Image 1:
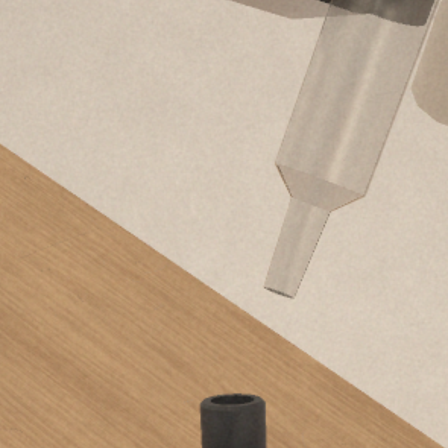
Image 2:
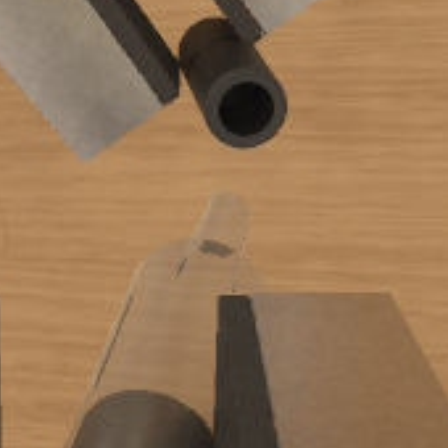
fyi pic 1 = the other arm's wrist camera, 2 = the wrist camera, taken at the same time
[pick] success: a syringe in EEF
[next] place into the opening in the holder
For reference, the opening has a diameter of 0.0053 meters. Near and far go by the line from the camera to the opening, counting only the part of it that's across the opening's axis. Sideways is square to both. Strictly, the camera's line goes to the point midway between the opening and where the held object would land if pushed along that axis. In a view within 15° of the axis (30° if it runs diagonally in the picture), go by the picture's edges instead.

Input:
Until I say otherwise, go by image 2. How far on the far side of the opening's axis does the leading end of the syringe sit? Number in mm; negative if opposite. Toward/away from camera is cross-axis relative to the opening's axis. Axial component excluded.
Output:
3.8
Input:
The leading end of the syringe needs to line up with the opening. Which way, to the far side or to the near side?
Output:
Near side
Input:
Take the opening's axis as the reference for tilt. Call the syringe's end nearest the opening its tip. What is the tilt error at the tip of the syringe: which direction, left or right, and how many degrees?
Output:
Right, 21°
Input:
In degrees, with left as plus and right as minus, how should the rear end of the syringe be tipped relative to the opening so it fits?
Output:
-21°
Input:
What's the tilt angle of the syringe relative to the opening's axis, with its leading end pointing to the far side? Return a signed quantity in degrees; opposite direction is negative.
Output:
-3
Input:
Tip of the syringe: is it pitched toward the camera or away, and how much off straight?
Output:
Toward, 3°
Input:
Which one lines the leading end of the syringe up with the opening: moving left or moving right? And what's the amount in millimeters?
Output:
5.5 mm right
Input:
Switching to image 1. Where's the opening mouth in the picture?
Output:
(232, 399)
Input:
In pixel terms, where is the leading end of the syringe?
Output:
(278, 292)
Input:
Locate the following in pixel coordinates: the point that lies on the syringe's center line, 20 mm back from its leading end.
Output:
(338, 128)
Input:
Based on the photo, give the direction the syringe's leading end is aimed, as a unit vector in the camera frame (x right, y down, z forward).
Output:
[-0.33, 0.91, 0.24]
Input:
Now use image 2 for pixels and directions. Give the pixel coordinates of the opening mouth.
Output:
(246, 109)
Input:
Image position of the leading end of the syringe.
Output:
(229, 211)
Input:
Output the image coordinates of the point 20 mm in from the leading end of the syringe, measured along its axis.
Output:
(185, 339)
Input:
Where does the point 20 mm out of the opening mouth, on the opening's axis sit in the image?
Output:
(283, 173)
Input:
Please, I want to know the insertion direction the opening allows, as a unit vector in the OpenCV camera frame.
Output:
[-0.07, -0.37, 0.93]
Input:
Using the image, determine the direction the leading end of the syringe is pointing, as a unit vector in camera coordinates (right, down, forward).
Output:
[0.24, -0.54, 0.80]
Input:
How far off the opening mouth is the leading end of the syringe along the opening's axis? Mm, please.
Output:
12.3 mm
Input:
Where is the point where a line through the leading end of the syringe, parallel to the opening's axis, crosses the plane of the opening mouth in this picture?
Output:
(211, 169)
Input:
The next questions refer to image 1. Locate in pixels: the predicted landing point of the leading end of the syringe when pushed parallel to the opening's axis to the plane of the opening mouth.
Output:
(281, 393)
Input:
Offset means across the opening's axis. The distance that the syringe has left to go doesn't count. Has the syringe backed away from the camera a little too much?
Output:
Yes
